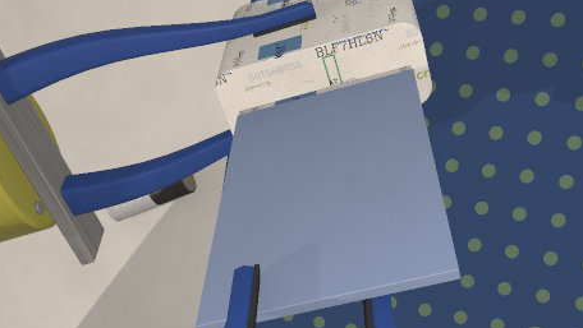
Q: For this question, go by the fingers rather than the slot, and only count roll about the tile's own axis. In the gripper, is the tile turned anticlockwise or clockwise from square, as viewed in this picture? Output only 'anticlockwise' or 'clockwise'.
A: anticlockwise
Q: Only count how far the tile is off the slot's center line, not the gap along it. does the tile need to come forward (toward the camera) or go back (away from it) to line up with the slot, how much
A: back, 1.8 mm
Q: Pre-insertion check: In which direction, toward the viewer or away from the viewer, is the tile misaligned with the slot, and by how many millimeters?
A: Toward the viewer, 1.8 mm
